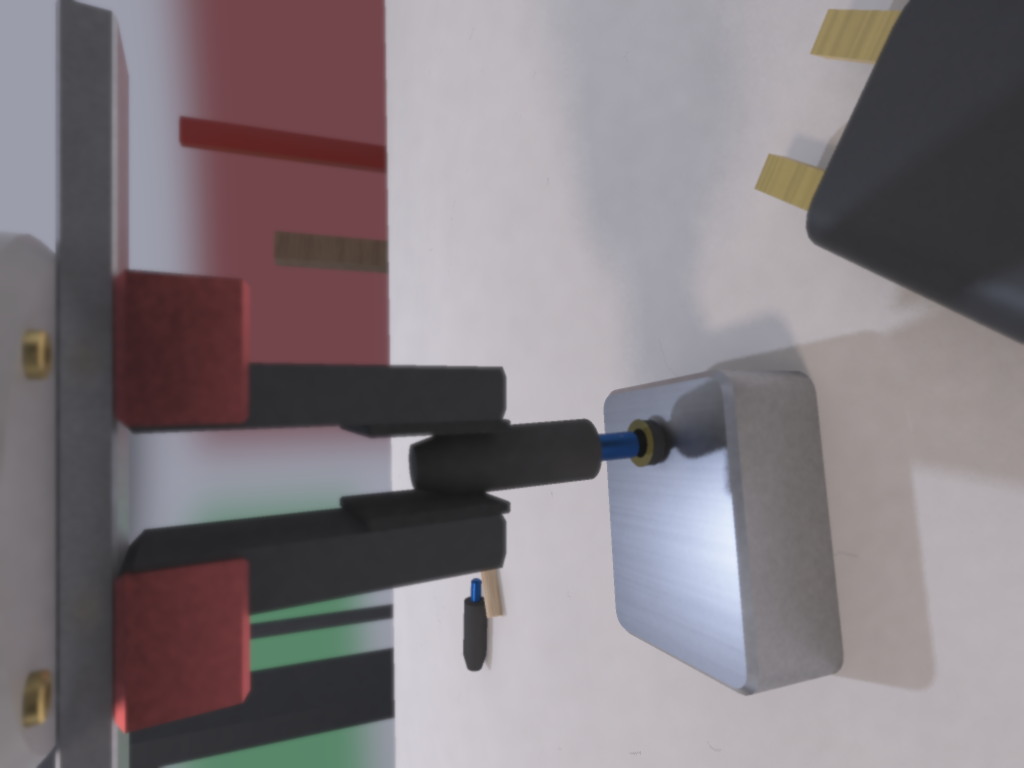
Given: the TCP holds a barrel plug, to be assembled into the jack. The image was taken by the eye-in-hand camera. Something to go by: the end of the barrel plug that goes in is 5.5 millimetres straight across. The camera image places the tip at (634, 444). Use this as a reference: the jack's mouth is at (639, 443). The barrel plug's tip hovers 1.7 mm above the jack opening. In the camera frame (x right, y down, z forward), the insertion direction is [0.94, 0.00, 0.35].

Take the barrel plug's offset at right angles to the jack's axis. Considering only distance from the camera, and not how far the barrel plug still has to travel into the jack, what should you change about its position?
Move it farther from the camera

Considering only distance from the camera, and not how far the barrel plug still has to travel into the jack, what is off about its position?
It is too close to the camera

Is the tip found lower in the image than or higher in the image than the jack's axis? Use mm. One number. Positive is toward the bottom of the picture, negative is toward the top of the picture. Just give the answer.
0.2

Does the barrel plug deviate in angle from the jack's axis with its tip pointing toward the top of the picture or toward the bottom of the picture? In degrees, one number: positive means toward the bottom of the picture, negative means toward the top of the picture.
-3

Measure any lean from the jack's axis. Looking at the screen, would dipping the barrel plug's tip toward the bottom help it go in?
Yes

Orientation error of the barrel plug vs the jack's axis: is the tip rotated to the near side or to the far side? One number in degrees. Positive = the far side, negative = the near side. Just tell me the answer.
-1

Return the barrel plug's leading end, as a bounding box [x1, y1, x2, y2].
[629, 434, 639, 453]

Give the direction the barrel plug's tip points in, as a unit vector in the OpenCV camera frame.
[0.94, -0.05, 0.34]

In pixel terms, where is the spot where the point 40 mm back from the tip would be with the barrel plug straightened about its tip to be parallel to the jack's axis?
(443, 452)

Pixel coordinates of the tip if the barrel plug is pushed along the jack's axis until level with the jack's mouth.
(641, 443)

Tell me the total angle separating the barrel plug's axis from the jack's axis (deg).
3 degrees
